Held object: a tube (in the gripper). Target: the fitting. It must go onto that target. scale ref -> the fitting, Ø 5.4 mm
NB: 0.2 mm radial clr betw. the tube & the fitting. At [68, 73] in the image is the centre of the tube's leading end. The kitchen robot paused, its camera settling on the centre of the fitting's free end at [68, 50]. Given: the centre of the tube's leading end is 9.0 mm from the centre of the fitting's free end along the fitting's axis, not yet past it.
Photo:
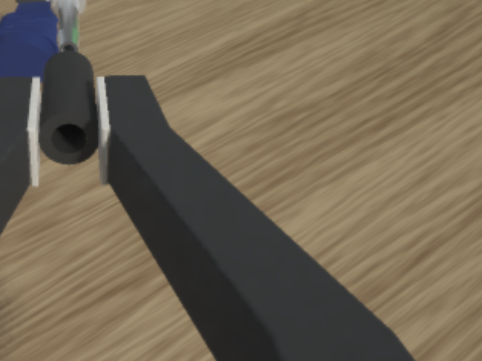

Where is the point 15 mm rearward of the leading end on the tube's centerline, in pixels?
[68, 107]

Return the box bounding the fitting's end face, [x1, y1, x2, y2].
[59, 41, 78, 59]

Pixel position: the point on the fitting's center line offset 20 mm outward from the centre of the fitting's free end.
[69, 94]

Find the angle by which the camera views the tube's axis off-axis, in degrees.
25

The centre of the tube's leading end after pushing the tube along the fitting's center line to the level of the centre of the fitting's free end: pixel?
[68, 54]

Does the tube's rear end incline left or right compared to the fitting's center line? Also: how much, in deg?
0 deg

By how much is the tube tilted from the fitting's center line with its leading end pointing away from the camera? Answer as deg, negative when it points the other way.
2

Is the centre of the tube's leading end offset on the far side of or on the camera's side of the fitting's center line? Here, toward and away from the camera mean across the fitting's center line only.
Far side
